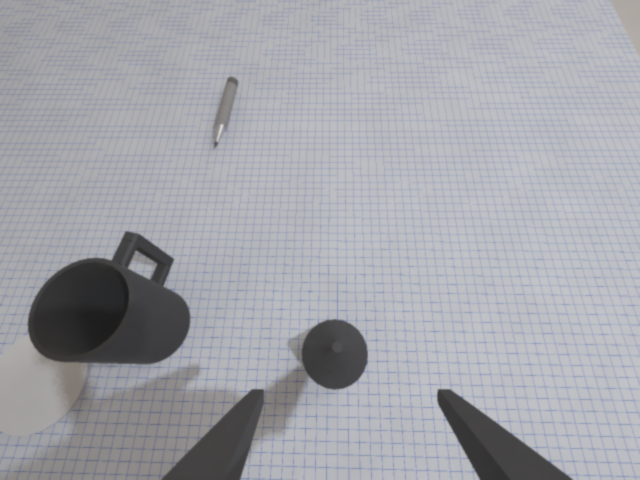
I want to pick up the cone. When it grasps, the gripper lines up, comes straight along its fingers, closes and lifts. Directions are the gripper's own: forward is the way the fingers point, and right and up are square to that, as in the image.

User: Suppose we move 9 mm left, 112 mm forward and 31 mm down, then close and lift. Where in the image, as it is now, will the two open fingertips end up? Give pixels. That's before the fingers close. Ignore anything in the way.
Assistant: (280, 357) and (376, 357)

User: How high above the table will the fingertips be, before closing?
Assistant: 38 mm

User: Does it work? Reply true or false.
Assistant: true
